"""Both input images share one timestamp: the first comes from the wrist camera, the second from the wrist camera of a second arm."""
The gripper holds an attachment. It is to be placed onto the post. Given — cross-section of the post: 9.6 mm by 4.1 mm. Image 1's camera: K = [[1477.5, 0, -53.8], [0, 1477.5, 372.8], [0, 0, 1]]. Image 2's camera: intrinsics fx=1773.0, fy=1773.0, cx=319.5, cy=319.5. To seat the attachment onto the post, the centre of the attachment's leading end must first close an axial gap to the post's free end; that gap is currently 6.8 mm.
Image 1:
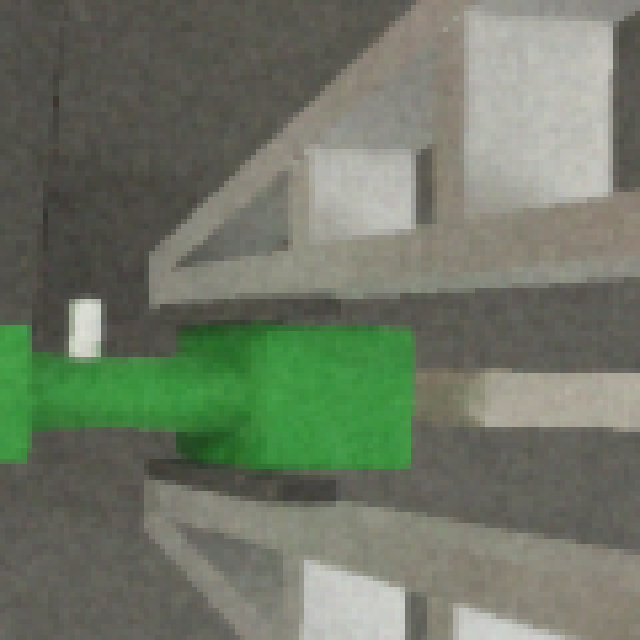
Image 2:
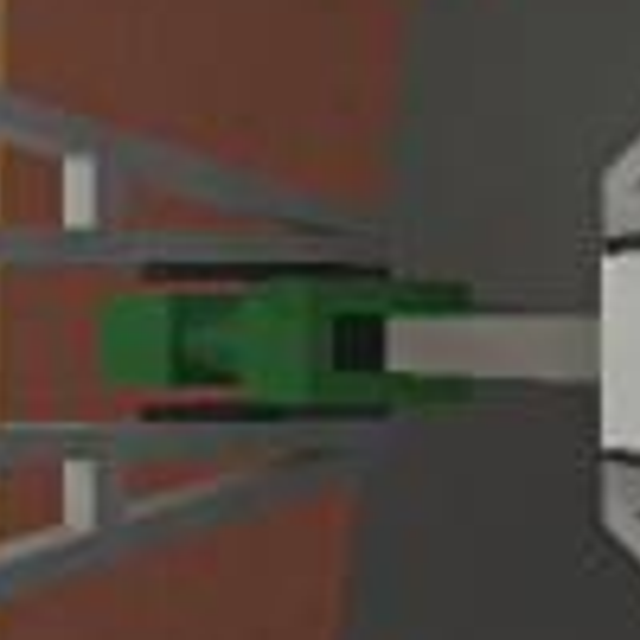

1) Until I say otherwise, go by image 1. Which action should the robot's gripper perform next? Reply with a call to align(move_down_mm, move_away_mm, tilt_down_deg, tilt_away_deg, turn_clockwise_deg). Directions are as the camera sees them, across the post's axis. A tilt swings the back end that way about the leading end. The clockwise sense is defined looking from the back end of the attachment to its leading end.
align(0.0, 0.0, 0, 0, 0)
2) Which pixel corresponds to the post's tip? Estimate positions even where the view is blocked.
(437, 397)
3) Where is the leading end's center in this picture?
(358, 396)
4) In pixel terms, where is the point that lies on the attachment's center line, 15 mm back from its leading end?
(173, 393)
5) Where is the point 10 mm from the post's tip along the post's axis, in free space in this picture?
(319, 395)
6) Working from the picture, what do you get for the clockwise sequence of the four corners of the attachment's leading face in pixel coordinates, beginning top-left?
(310, 331), (416, 327), (413, 470), (307, 456)
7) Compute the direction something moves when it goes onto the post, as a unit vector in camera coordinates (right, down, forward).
[0.97, 0.02, 0.24]
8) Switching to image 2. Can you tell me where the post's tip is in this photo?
(434, 343)
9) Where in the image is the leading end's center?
(389, 342)
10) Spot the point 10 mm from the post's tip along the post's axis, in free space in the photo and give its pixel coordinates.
(369, 342)
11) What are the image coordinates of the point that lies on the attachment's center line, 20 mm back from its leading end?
(277, 340)
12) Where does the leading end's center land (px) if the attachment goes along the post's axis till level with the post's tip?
(434, 343)
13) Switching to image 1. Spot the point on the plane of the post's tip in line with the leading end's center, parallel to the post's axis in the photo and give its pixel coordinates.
(437, 397)
